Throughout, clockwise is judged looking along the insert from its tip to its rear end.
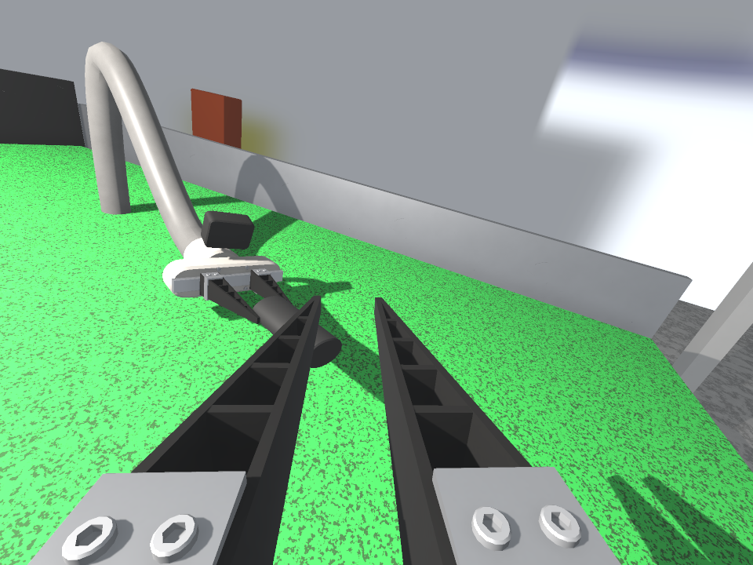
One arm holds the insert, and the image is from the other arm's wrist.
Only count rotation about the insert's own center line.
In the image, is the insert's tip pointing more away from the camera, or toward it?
Toward

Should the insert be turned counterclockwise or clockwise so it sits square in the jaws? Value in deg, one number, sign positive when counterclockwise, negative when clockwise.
-4

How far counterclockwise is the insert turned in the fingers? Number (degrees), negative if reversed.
+4
